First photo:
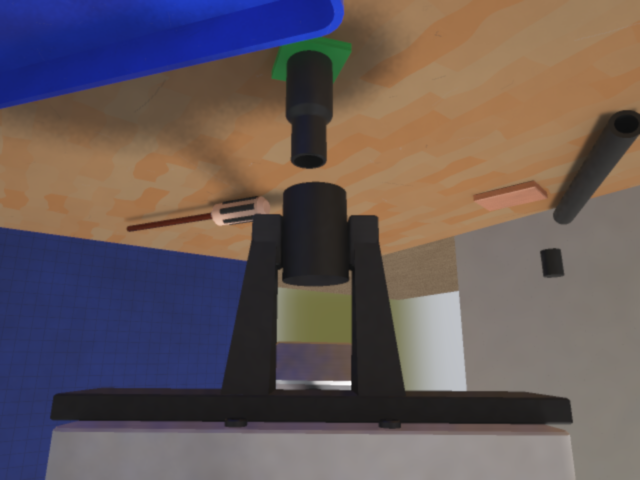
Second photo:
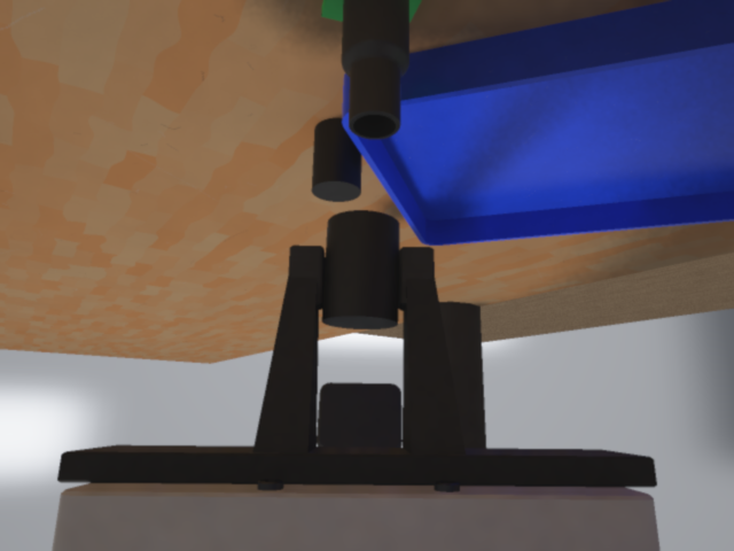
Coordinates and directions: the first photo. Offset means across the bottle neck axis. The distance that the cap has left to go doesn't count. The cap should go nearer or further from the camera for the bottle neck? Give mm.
Further, 17 mm.
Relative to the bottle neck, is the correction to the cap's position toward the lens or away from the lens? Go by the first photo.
Away from the lens
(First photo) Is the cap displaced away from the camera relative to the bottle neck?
No
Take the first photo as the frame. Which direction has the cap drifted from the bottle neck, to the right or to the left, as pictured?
It has drifted to the right.
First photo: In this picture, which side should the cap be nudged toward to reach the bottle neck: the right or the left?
It should be nudged toward the left.
